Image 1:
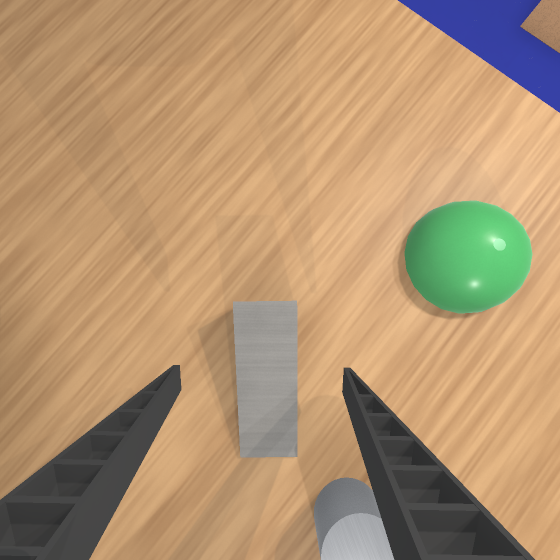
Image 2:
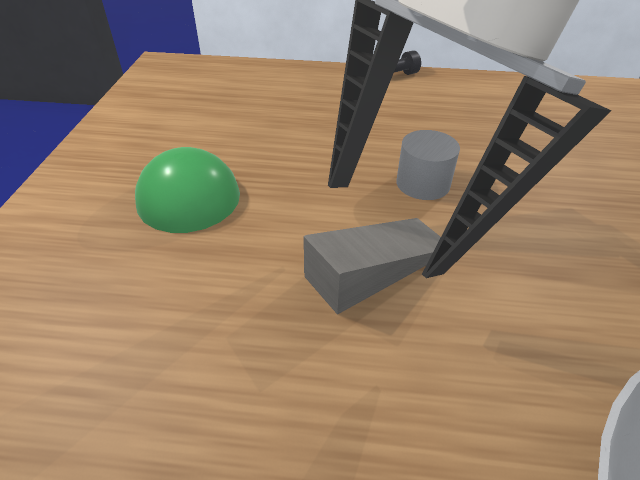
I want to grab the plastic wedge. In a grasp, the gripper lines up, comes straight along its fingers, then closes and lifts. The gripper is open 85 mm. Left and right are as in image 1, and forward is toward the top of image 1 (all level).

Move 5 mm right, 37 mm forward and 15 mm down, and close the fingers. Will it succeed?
Yes

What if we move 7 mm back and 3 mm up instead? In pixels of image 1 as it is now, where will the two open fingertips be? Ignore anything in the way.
(178, 393) and (344, 395)

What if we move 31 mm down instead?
(197, 367) and (332, 369)

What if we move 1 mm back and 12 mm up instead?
(172, 385) and (348, 387)

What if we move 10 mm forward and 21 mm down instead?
(192, 353) and (335, 355)

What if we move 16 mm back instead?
(179, 409) and (343, 412)

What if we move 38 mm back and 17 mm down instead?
(188, 441) and (338, 443)

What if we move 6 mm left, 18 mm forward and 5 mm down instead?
(174, 342) and (330, 344)
